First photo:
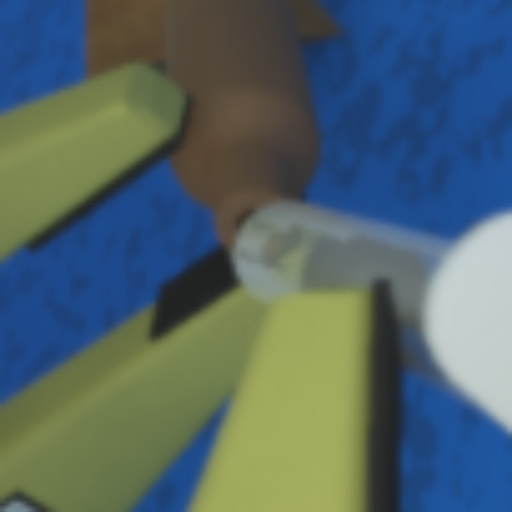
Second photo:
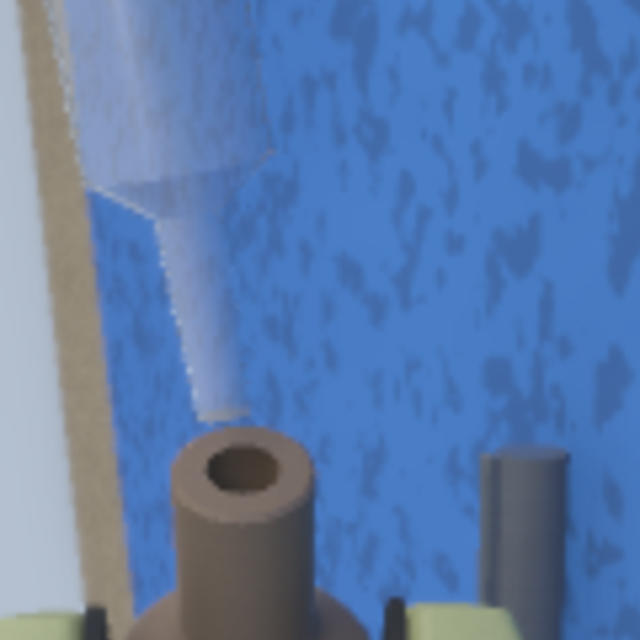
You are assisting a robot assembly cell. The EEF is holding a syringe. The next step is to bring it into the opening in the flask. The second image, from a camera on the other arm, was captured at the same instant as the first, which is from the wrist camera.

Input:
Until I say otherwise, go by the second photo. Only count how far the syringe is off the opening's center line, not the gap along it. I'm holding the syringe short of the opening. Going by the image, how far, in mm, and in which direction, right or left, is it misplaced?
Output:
1.2 mm, left
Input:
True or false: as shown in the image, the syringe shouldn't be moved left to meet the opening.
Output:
True
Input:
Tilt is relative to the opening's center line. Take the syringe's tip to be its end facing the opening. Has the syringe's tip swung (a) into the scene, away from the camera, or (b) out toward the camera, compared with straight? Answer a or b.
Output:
b
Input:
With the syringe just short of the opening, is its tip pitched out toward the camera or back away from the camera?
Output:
Out toward the camera
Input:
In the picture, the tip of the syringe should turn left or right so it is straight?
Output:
left
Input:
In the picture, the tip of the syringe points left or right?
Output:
right
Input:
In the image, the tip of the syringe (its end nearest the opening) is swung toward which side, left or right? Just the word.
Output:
right
